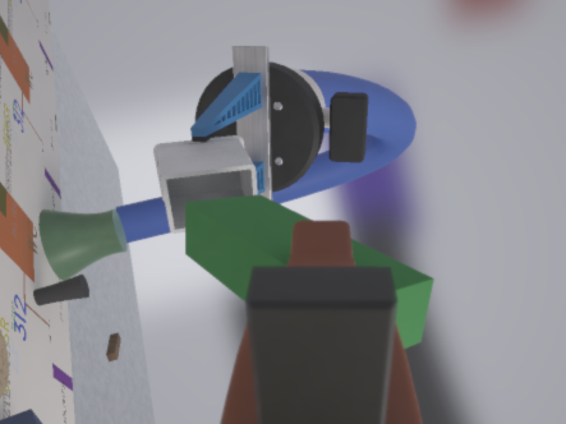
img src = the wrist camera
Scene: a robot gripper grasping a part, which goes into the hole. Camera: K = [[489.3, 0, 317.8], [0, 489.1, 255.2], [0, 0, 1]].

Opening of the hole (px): [212, 199]
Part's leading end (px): [223, 223]
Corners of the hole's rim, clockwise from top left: [165, 179], [251, 168], [255, 217], [174, 229]
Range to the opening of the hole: 20.6 cm
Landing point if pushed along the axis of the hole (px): [216, 202]
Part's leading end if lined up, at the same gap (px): [219, 219]
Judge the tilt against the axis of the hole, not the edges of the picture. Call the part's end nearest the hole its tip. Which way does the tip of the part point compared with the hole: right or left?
Left
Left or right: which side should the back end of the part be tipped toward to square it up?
Left
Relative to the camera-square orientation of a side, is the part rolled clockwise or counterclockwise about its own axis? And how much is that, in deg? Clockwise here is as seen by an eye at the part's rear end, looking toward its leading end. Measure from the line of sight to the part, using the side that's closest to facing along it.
Counterclockwise, 35 deg
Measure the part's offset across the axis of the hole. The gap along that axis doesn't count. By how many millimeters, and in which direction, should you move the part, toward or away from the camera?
1.9 mm toward the camera
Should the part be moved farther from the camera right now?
No
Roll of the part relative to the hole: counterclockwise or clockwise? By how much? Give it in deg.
Clockwise, 10 deg
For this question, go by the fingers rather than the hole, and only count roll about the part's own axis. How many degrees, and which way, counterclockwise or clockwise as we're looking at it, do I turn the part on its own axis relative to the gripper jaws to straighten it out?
11 degrees counterclockwise
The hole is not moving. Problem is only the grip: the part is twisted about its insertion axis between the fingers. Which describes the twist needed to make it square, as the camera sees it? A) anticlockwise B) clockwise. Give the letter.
A
